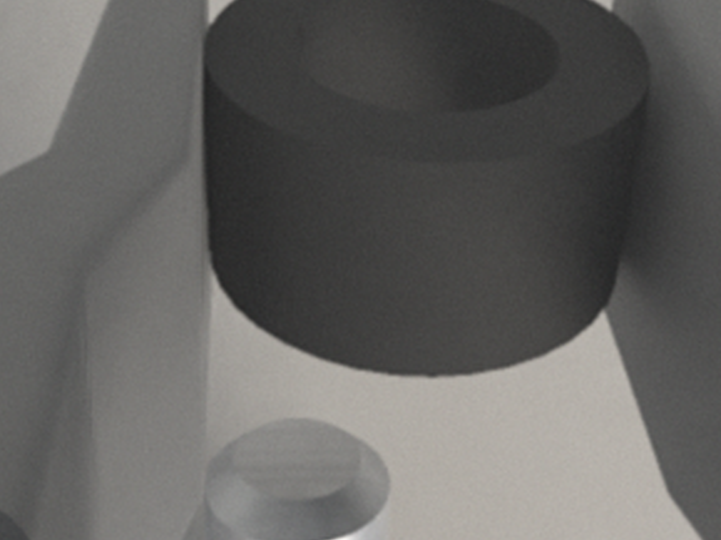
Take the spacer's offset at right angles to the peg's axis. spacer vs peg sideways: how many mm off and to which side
7 mm, right
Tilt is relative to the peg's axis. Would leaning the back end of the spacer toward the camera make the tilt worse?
Yes
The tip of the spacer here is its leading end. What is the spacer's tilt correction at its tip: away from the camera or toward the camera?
The tip needs 5° toward the camera.
